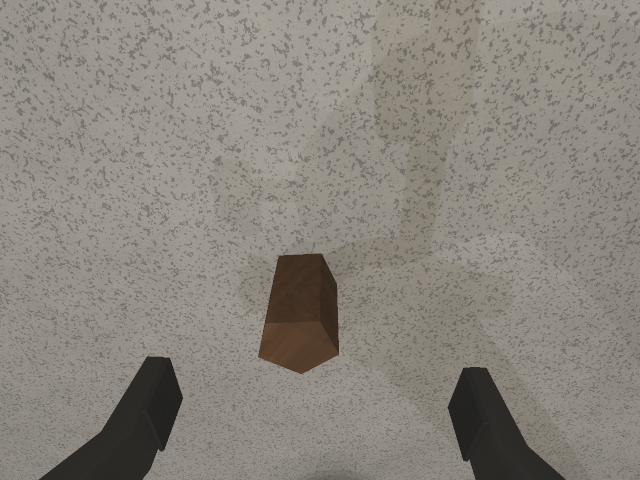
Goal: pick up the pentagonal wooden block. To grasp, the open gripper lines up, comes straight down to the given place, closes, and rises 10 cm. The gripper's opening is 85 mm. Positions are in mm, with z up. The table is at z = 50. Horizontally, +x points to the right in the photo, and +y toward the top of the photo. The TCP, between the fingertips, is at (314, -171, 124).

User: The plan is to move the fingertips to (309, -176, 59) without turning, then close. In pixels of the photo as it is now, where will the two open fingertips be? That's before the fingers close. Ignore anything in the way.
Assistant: (217, 259) and (400, 265)

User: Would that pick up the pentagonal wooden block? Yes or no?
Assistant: Yes

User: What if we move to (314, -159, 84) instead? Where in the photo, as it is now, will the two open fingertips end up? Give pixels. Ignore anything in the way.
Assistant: (207, 265) and (430, 273)

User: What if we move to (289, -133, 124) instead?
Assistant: (42, 280) and (386, 291)
